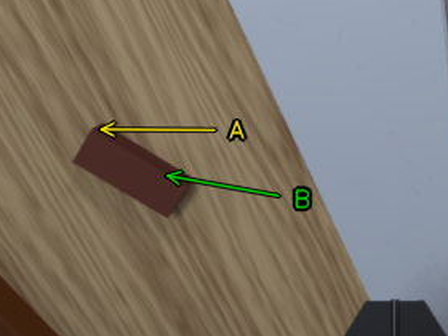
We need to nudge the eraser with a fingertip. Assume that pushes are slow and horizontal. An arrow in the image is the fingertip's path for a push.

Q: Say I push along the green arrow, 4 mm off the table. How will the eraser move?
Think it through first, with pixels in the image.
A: The push goes from [279, 195] to [167, 175].
In the image, it goes mostly left.
The center of mass is at [135, 170].
The push's line passes through the center of mass.
Pushing left, through the center of mass, slides it with almost no turn.
Answer: It slides along with almost no turn.
